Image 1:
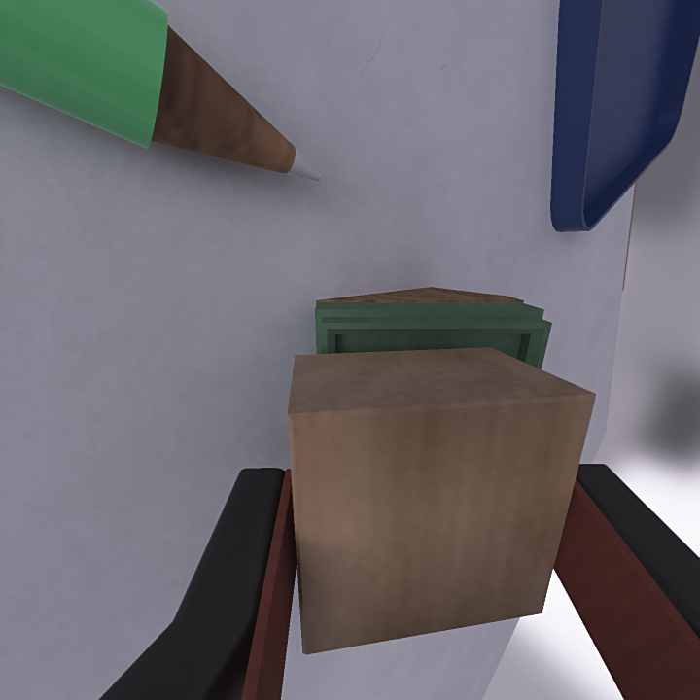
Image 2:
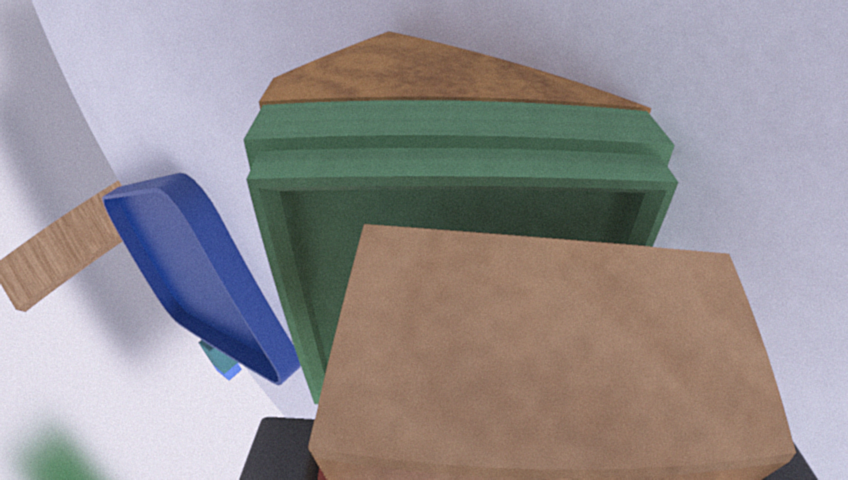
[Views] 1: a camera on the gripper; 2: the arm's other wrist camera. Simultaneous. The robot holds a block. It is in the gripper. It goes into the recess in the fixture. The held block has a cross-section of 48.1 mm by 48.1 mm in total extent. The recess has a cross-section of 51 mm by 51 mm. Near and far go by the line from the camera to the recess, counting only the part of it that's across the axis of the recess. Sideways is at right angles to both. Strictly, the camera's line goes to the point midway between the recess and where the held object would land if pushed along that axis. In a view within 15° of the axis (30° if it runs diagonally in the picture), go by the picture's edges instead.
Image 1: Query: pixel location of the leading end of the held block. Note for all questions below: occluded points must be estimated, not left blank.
(392, 438)
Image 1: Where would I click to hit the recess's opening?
(427, 423)
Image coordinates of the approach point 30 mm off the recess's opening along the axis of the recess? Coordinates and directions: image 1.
(471, 514)
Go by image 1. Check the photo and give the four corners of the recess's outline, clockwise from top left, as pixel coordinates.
(335, 336), (535, 335), (501, 494), (337, 496)
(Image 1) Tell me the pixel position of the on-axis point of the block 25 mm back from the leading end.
(430, 514)
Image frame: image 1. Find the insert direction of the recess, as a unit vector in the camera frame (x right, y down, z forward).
[-0.02, -0.32, 0.95]
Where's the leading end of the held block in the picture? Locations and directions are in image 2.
(527, 343)
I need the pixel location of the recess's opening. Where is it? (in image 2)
(459, 322)
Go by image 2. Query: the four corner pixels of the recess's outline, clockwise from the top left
(276, 200), (650, 201), (568, 391), (327, 397)
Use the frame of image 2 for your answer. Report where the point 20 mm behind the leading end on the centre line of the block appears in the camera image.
(529, 462)
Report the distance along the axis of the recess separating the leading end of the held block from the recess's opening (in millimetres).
5.3 mm
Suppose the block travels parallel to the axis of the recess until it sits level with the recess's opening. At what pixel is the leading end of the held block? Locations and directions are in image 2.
(522, 317)
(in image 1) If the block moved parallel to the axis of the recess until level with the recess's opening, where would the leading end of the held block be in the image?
(389, 426)
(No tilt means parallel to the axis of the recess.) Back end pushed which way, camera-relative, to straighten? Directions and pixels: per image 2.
Toward the camera.
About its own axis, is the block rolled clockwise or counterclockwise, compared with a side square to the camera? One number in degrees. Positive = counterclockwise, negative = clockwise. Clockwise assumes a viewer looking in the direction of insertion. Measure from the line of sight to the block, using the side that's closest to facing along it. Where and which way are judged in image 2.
-12
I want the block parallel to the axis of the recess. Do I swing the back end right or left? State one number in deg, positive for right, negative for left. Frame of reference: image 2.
+7
